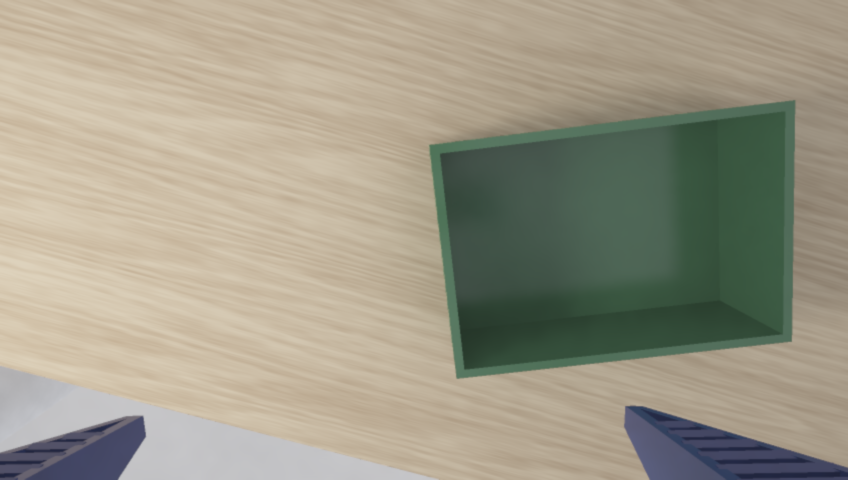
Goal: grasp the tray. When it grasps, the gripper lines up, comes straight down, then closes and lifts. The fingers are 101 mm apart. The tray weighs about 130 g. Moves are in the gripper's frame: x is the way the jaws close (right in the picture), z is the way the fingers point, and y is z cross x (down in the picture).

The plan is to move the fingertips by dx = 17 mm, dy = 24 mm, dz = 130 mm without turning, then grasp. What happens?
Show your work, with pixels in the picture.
Open fingertips: (336, 322) and (552, 317)
Their height above the table: 40 mm
Way in: clear.
The fingers overlap it by 13 mm from their tips.
Width at the pads: 4 mm
Once gripped, the pads press on it head-on.
Weight: about 130 g
Center of mass: (592, 233), 79 mm horizontally from the middle of where it's gripped
The pads can hold that.
Answer: It's held firmly, and lifts cleanly.

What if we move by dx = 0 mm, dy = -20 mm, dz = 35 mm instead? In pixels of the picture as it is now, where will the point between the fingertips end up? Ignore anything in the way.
(390, 285)

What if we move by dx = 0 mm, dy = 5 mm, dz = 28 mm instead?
(393, 384)
